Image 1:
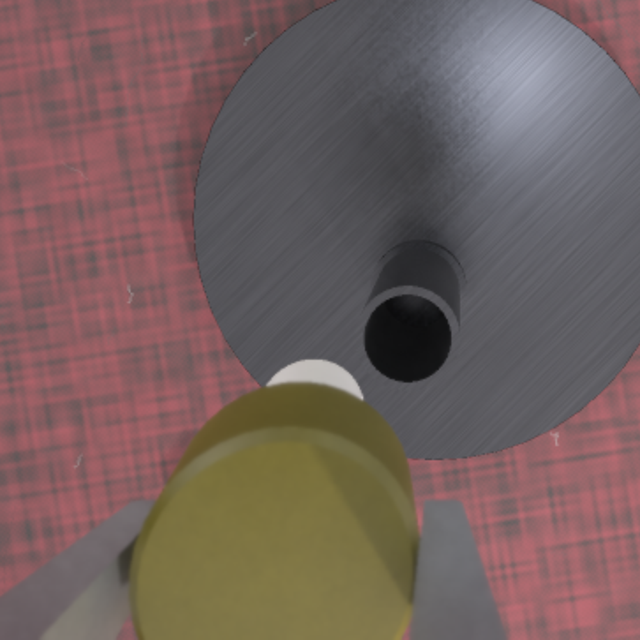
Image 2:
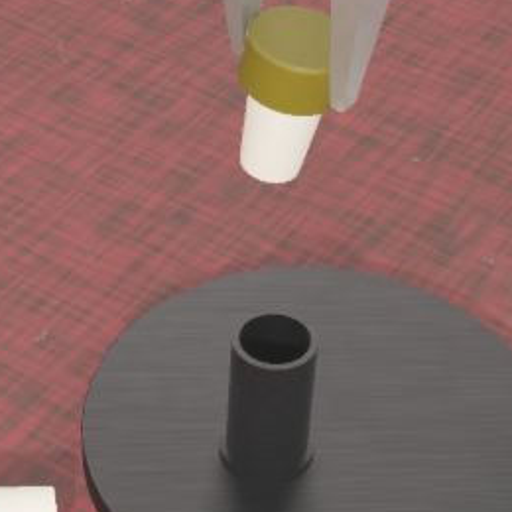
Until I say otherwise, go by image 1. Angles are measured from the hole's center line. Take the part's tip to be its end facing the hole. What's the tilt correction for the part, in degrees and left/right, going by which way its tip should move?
6° right
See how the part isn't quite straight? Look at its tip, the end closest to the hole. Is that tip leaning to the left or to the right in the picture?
Left
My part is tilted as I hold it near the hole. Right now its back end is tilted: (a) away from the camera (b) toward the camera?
b
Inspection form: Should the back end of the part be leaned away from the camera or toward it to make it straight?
The back end should be leaned 6° away from the camera.
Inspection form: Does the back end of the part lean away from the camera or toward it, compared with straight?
The back end leans 6° toward the camera.
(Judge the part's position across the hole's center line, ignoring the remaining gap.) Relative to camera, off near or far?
Near
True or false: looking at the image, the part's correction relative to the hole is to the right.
True
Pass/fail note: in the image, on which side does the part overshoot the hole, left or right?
Left
